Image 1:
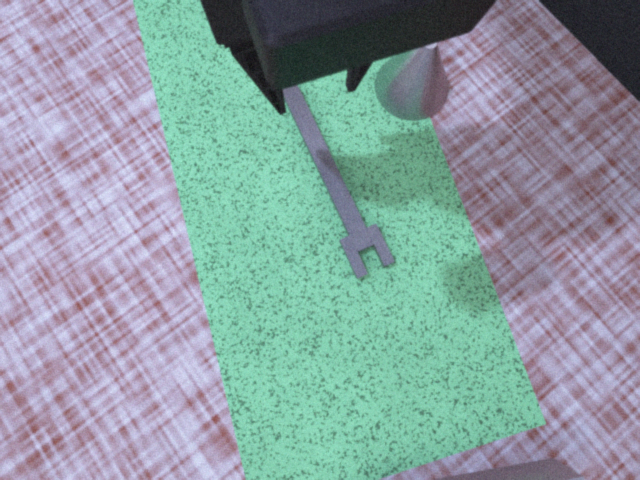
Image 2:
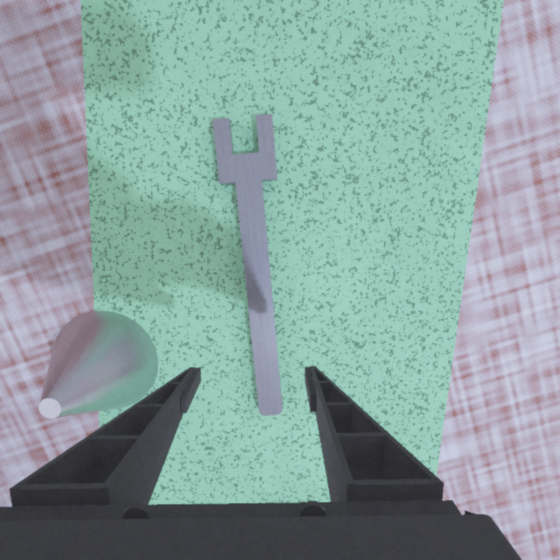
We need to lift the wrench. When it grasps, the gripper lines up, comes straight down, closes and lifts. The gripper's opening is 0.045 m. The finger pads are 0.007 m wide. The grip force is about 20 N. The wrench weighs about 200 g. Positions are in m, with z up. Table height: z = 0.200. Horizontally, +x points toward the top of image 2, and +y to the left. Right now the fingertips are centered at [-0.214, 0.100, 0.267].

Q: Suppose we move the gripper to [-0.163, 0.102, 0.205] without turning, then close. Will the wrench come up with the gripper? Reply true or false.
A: true

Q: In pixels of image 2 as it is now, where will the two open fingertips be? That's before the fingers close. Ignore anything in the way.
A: [215, 245] and [292, 245]

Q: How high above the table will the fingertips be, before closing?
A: 0.005 m

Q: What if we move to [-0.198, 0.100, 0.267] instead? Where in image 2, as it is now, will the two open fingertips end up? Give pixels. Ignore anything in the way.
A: [199, 338] and [304, 337]

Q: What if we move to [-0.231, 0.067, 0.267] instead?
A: [277, 408] and [378, 407]

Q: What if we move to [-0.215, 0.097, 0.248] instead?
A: [216, 358] and [308, 358]

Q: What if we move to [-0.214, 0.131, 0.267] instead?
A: [130, 374] and [234, 373]

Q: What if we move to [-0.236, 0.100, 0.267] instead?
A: [203, 420] and [303, 419]

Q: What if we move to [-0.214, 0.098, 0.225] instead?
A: [220, 340] and [301, 340]

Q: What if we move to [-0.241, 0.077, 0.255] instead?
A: [256, 414] and [348, 413]

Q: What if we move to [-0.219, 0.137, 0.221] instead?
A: [153, 347] and [232, 346]
